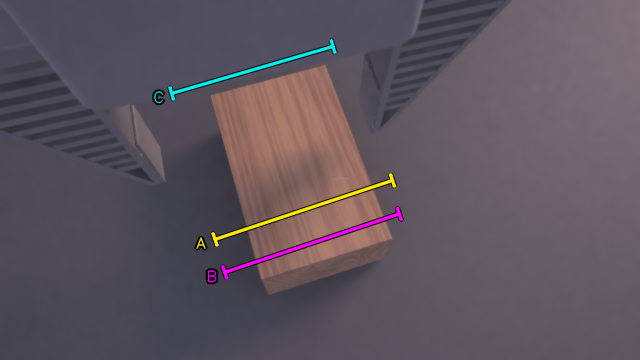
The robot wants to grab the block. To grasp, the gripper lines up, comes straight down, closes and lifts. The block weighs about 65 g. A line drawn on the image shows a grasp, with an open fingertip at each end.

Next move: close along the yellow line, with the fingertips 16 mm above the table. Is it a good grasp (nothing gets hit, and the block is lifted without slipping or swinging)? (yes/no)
yes
